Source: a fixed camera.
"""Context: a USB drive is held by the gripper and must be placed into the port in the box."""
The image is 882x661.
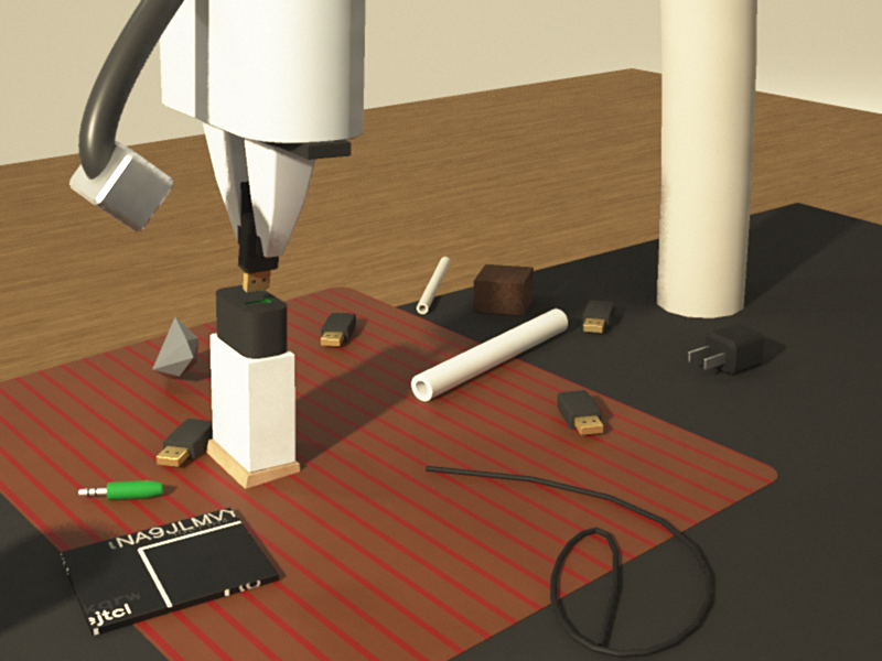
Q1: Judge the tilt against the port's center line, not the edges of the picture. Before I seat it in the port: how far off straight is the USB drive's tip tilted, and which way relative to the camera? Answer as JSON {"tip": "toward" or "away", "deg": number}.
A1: {"tip": "away", "deg": 14}
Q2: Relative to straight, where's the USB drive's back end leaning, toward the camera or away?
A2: It's leaning toward the camera.
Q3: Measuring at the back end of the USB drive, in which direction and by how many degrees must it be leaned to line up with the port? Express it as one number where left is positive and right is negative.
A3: +5°
